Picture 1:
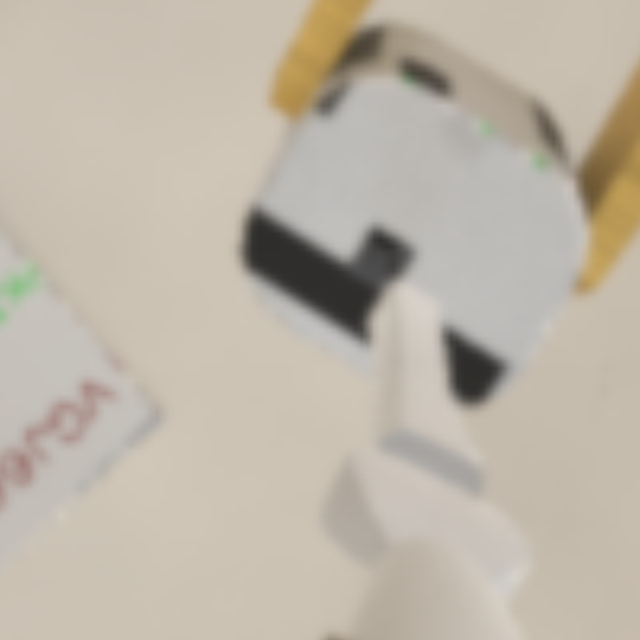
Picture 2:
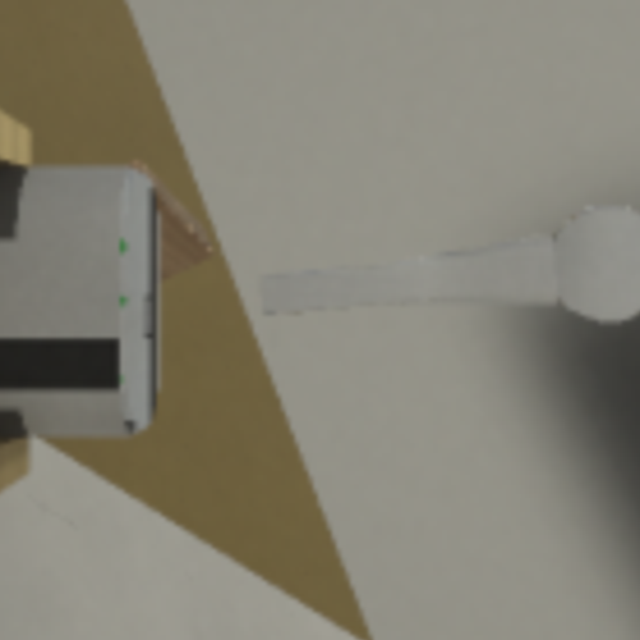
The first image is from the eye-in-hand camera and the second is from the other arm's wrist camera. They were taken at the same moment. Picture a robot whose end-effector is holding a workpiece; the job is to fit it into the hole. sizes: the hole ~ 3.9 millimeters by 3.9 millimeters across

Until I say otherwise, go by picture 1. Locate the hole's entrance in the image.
(382, 259)
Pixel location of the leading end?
(403, 312)
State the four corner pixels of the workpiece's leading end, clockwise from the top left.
(392, 277), (439, 301), (413, 347), (367, 323)
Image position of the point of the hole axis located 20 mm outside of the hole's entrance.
(372, 337)
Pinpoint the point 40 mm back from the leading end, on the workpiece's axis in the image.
(431, 604)
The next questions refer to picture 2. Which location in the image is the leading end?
(261, 294)
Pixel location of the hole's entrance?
(147, 317)
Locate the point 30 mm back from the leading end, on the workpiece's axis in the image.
(582, 265)
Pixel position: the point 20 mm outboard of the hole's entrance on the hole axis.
(369, 317)
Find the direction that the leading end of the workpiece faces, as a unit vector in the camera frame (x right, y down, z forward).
[-0.98, 0.09, -0.16]
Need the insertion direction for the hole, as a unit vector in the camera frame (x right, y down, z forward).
[-0.99, 0.00, -0.12]
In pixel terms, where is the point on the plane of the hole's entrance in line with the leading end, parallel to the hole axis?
(147, 294)
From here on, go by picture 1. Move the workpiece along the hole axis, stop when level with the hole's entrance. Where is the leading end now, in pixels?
(406, 274)
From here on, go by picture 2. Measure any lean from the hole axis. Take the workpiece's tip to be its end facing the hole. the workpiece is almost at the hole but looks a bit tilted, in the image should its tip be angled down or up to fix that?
its tip should be angled up.
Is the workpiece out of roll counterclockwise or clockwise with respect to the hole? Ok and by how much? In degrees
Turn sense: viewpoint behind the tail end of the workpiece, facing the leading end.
Can't tell exactly from this view: probably between 9 degrees clockwise and 21 degrees counterclockwise. I'd look again from closer, or from another side.
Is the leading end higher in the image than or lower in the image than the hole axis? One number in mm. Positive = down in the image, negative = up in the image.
-2
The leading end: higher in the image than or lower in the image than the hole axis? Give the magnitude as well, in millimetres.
Higher, 2 mm
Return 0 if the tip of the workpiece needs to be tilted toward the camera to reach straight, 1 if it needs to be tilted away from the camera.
1
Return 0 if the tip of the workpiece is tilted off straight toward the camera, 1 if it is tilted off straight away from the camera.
0
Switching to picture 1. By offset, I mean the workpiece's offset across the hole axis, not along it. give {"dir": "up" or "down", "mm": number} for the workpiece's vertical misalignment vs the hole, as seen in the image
{"dir": "down", "mm": 1}
